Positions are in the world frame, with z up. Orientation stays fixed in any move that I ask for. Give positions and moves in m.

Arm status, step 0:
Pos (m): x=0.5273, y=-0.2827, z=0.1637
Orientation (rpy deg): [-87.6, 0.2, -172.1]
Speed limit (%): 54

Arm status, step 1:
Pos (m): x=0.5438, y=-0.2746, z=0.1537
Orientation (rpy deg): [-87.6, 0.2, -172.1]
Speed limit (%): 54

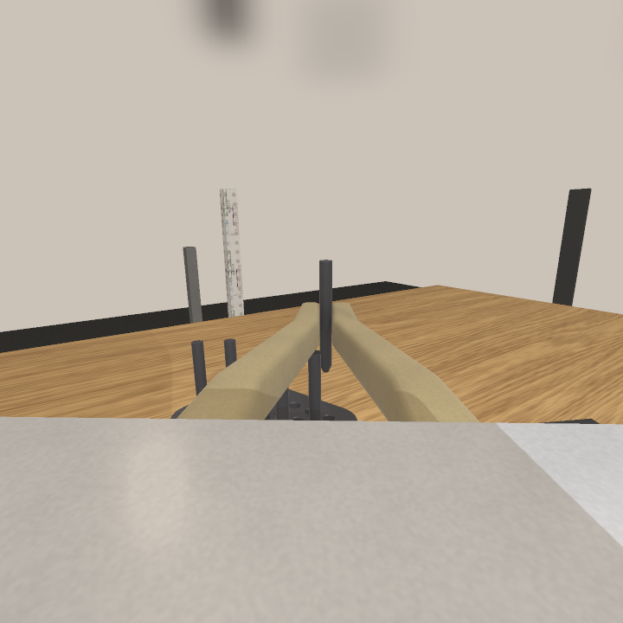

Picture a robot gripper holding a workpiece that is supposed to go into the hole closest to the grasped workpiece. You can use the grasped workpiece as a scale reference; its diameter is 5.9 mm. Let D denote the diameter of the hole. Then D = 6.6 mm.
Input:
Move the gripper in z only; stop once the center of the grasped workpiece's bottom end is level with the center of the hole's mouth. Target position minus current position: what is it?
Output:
x=0.0000, y=0.0000, z=-0.0252

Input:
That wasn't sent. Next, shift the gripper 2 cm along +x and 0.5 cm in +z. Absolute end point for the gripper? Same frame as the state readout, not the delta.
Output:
x=0.5638, y=-0.2746, z=0.1587
